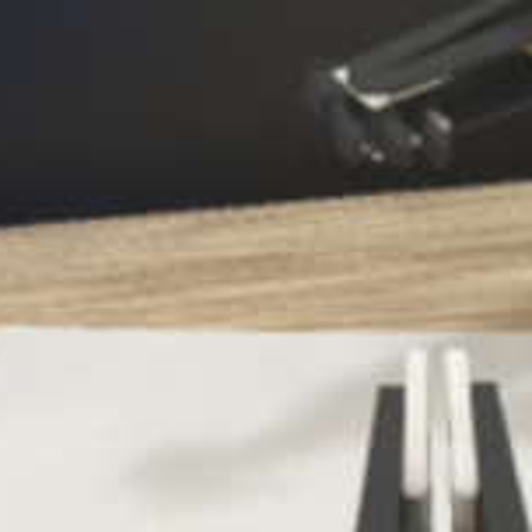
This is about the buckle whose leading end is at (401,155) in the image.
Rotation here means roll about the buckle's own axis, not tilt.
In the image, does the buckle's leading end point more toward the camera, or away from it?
toward
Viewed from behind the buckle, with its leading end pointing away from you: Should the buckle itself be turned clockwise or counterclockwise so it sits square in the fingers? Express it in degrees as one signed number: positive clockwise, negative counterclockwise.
18.5
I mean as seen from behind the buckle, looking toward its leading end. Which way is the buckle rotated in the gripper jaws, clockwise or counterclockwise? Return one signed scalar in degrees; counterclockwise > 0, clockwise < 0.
18.5
